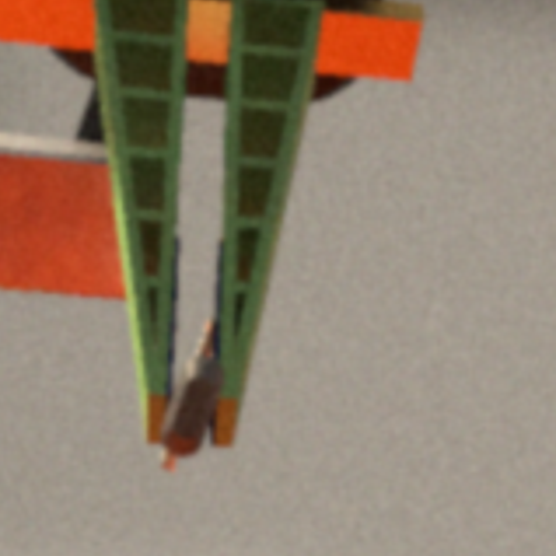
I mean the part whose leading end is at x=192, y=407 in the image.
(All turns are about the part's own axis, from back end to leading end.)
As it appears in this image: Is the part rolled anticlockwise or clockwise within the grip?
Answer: Clockwise

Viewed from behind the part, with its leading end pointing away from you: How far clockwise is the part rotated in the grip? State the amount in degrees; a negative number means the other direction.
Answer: -16
